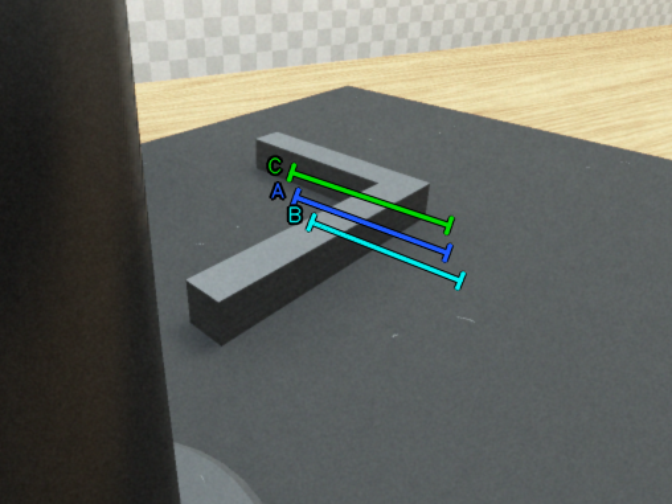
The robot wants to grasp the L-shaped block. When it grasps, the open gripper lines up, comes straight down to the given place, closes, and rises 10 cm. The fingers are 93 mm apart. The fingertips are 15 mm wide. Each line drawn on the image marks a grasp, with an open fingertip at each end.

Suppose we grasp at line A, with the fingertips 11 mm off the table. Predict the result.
It's held firmly, and lifts cleanly.
